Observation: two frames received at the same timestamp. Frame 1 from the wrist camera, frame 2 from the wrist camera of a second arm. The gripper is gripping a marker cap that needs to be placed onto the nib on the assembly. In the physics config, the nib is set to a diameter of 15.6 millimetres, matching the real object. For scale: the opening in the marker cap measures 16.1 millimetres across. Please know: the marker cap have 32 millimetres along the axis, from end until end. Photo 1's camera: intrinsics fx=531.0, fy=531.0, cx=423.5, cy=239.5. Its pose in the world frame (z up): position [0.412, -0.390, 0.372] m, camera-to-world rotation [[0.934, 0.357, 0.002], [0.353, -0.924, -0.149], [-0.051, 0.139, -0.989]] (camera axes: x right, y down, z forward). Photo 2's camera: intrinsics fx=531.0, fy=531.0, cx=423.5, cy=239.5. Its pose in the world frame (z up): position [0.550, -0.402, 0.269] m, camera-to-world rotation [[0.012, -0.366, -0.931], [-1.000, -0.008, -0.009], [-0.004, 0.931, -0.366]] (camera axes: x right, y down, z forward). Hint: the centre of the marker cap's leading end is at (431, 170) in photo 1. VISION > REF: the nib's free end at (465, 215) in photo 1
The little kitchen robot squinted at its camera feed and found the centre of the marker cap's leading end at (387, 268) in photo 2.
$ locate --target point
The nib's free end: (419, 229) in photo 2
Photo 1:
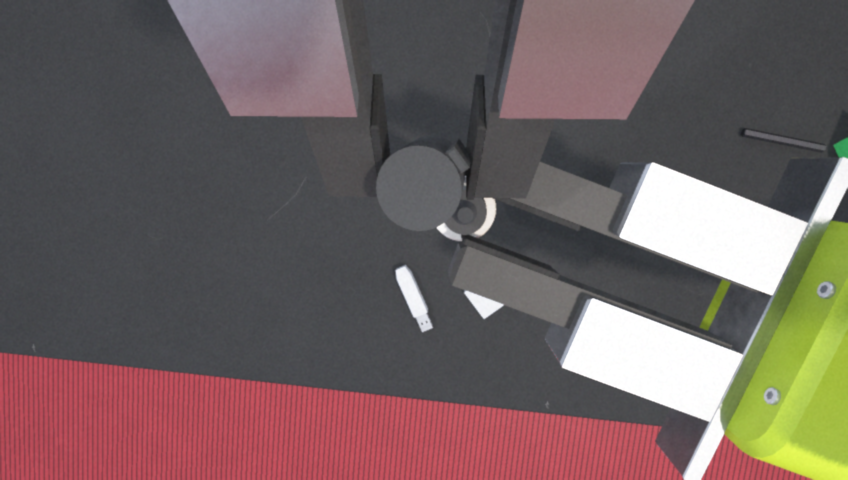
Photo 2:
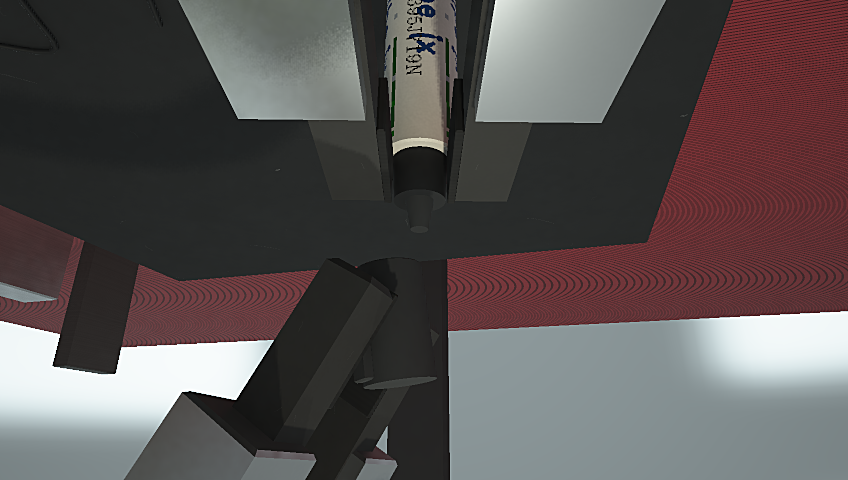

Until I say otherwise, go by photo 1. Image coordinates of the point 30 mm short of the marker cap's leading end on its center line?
(419, 188)
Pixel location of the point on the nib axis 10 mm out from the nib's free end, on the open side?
(466, 218)
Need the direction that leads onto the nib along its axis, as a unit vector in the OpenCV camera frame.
[0.04, -0.14, 0.99]
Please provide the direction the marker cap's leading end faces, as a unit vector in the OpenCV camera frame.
[0.11, -0.26, 0.96]
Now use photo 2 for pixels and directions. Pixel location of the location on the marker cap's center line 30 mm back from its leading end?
(399, 377)
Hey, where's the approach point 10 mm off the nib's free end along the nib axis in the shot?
(419, 265)
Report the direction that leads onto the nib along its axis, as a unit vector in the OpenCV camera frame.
[0.01, -0.93, 0.37]
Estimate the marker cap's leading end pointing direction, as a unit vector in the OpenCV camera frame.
[-0.13, -0.93, 0.35]
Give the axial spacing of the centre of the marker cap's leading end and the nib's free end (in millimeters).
6.3 mm
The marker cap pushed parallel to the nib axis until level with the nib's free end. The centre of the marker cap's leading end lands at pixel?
(388, 248)
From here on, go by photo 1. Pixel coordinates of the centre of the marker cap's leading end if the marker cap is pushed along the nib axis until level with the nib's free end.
(432, 170)
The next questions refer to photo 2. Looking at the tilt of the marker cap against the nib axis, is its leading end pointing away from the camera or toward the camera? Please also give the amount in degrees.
Toward, 1°
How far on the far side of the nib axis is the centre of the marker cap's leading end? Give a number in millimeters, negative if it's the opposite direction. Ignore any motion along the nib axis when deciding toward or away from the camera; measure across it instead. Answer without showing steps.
14.1
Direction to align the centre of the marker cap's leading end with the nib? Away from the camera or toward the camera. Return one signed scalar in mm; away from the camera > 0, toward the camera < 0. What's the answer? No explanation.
-14.1
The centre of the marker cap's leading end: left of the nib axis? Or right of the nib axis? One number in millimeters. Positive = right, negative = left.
-8.4
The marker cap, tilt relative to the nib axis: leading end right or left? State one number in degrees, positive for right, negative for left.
-8
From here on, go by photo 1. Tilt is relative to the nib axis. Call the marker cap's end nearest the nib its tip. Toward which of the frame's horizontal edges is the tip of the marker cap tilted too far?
Toward the top edge
